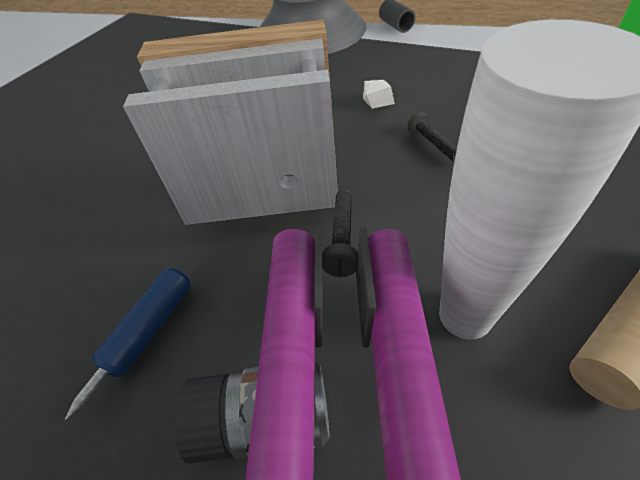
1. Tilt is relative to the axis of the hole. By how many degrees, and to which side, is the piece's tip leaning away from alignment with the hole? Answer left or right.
8.3 degrees, right

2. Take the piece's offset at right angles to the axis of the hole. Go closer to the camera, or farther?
Closer.

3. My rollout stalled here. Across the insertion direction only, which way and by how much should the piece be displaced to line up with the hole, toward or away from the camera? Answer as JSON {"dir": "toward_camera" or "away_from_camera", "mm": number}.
{"dir": "toward_camera", "mm": 5.5}

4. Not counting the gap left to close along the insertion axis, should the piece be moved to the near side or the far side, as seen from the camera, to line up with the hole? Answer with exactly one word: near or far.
near

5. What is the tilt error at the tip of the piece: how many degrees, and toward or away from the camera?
7.4° away from the camera

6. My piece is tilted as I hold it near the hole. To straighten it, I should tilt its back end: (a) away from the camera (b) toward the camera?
a

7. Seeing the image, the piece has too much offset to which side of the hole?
The right
